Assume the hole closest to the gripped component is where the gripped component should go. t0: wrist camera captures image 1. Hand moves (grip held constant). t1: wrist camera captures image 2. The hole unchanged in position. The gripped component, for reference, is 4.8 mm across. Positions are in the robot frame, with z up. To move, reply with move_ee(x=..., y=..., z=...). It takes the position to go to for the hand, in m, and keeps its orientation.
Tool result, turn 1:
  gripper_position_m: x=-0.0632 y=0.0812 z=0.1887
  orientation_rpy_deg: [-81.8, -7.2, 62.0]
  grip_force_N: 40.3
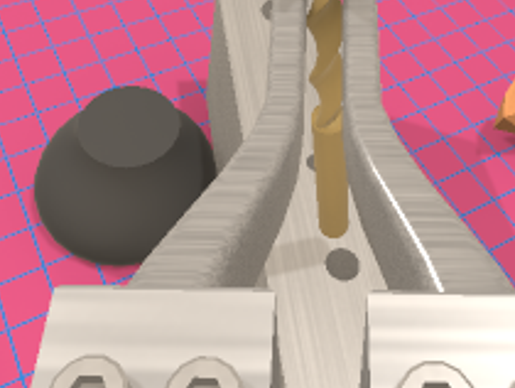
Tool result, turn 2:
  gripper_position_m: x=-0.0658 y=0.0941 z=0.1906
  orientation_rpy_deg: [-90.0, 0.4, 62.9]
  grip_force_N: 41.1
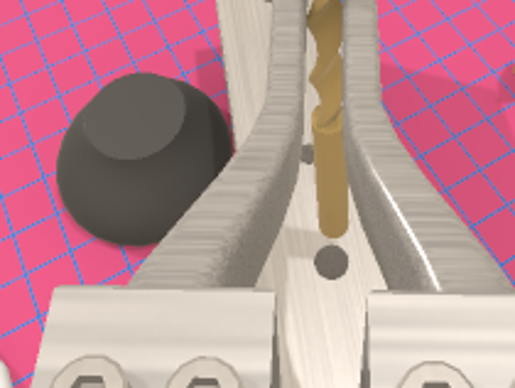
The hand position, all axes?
x=-0.0658 y=0.0941 z=0.1906
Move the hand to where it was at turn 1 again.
move_ee(x=-0.0632, y=0.0812, z=0.1887)
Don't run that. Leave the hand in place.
move_ee(x=-0.0658, y=0.0941, z=0.1906)
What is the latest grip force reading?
41.1 N
